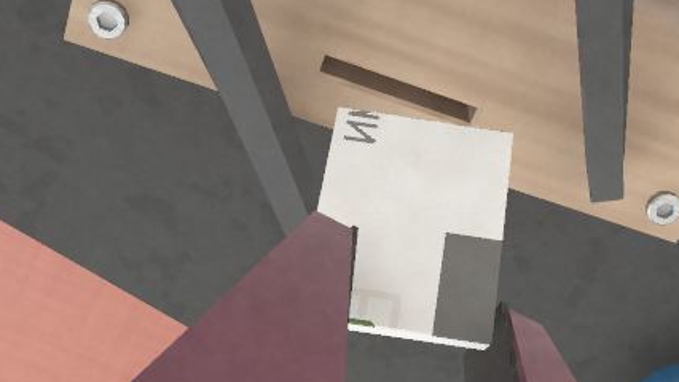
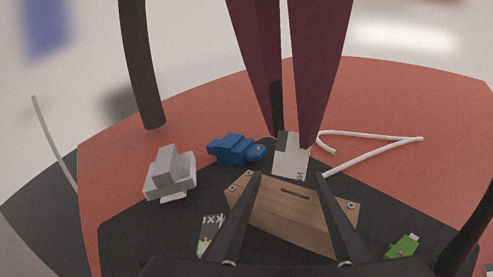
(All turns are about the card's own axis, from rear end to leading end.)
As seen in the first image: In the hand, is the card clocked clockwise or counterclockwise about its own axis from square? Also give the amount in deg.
21 degrees counterclockwise
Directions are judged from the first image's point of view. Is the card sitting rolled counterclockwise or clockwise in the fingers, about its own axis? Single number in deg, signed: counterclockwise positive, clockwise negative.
21
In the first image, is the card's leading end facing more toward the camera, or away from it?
Away
